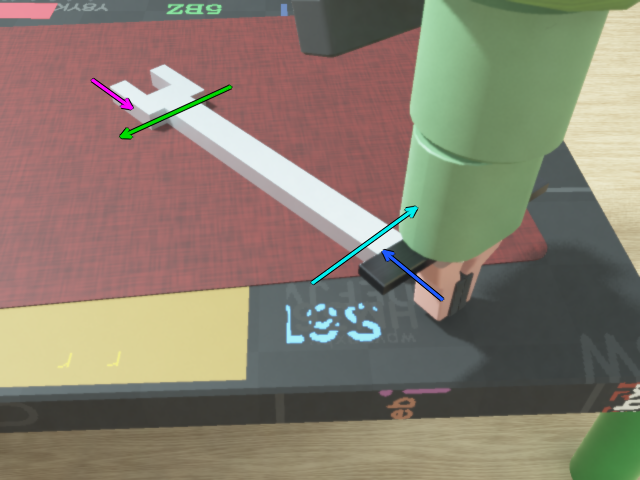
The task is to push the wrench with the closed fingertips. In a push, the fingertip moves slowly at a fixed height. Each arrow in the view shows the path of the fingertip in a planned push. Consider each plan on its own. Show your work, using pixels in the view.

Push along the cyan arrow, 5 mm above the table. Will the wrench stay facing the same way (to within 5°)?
Center of mass: (239, 151)
Path: (312, 282) to (415, 208)
Looking along the push, its line passes 106 mm right of the center of mass.
Pushing on the right turns it counterclockwise.
Answer: No.

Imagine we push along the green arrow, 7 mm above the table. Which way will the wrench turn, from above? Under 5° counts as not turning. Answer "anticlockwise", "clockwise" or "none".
Center of mass: (239, 151)
Path: (230, 87) to (121, 136)
Looking along the push, its line passes 60 mm right of the center of mass.
Pushing on the right turns it counterclockwise.
Answer: anticlockwise
